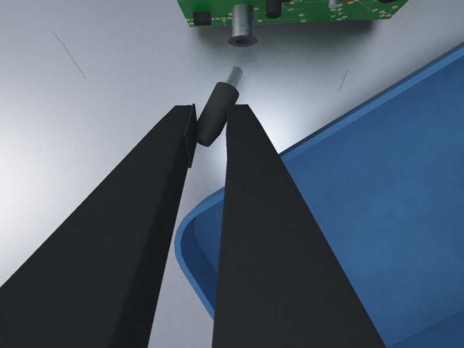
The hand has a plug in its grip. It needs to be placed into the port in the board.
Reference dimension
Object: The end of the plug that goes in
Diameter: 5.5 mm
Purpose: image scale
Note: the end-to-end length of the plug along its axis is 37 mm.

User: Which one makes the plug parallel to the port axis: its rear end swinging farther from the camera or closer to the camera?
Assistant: Farther

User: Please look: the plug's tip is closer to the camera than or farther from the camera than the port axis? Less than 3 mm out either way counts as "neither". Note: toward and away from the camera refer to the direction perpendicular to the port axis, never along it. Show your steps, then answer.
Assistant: Tip at (238, 69), port at (242, 41)
Gap along the axis ≈ 7.2 mm
Pushed straight in, it lands at (238, 52)
Its miss has a component of 10.7 px farther from the camera
Scale that way ≈ 0.91 px/mm
Offset = 10.7 / 0.91 = 11.8 mm
Answer: Farther

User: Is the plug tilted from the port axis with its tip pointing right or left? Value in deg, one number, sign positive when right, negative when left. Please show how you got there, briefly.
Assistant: Tip at (238, 69)
30 mm back along its center line: (208, 128)
If it were straight, that would be at (238, 139)
The difference has a component of 28.7 px left
At about 2.36 px/mm, that's 28.7 / 2.36 = 12.2 mm
Its rear end leans asin(12.2 / 30) = 24° that way, so its tip points right
Answer: 24
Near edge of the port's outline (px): (242, 38)
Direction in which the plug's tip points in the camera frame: [0.41, -0.89, 0.21]
